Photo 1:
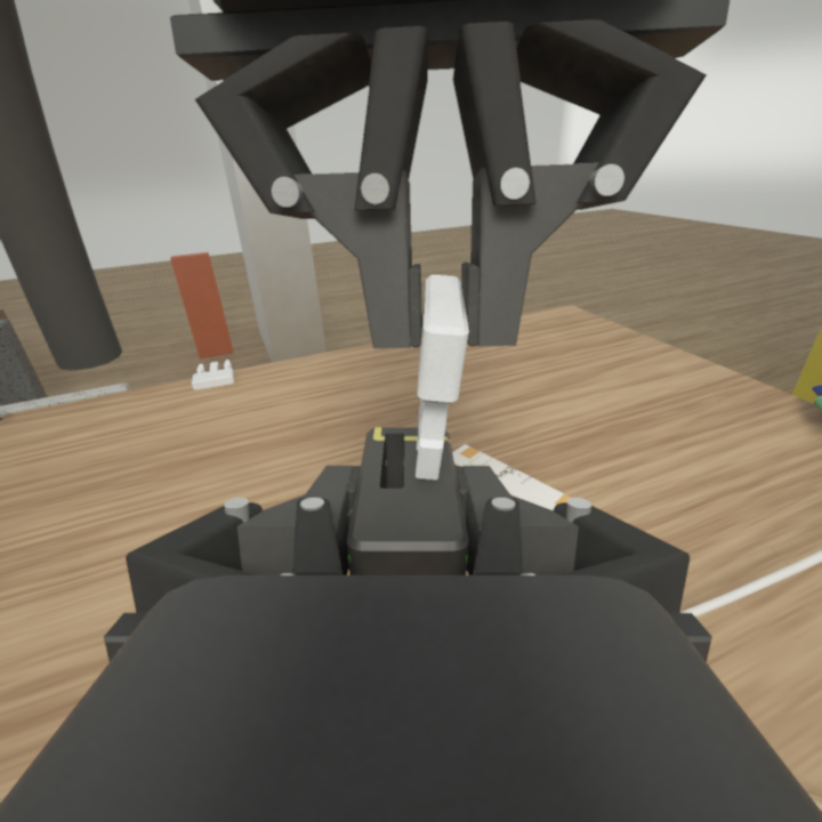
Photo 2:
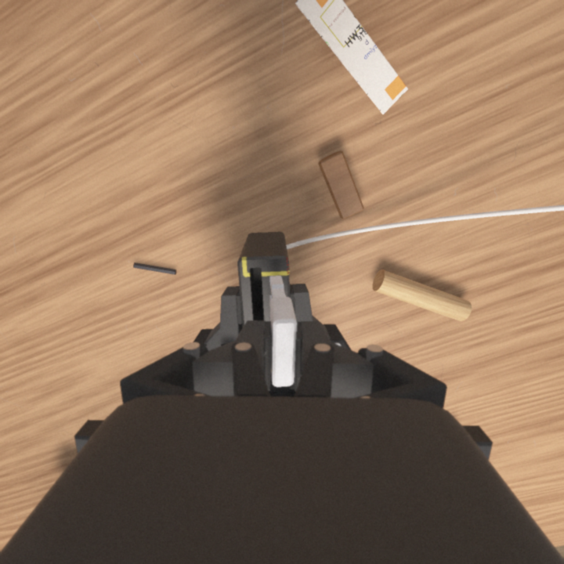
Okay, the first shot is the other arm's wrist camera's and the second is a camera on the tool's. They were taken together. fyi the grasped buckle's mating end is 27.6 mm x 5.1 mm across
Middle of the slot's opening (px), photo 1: x=393, y=457
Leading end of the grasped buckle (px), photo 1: x=427, y=445
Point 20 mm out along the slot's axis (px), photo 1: x=392, y=384
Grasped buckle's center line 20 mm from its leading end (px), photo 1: x=435, y=375
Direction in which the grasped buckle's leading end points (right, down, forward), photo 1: [-0.07, 0.83, 0.55]
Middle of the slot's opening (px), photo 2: x=257, y=296
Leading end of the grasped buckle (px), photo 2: x=275, y=299
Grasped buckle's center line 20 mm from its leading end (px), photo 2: x=279, y=325
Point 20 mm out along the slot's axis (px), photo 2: x=254, y=314
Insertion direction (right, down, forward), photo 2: [-0.02, -0.34, 0.94]
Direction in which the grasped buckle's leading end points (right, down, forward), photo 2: [-0.10, -0.49, 0.87]
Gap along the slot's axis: 3.9 mm
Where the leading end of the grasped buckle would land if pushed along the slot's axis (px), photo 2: x=275, y=296
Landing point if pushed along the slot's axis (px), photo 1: x=427, y=458
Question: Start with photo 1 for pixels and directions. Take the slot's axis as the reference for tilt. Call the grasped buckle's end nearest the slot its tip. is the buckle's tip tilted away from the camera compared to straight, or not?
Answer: yes
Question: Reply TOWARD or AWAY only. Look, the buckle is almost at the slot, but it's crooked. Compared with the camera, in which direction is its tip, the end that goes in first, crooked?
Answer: AWAY
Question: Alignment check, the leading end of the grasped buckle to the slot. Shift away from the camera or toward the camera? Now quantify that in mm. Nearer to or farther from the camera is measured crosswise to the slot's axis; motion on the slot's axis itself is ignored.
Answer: Away, 0.5 mm
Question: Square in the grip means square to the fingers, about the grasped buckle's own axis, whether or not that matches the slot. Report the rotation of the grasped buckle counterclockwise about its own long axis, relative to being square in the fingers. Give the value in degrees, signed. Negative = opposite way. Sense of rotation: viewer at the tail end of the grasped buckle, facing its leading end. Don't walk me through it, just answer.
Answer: -1
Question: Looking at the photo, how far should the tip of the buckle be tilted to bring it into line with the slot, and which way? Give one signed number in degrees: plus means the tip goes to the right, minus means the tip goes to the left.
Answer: 4°
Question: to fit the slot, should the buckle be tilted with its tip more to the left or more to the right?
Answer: right
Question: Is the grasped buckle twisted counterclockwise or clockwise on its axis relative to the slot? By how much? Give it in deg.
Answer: Clockwise, 2°
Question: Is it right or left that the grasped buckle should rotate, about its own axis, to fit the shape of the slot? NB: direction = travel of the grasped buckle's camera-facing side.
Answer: Right
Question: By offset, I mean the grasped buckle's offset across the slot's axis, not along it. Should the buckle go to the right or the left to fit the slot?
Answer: It should go to the left.
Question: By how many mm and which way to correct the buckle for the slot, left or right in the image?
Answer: 8.6 mm left
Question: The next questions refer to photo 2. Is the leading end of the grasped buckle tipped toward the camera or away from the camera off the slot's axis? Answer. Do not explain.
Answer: Toward
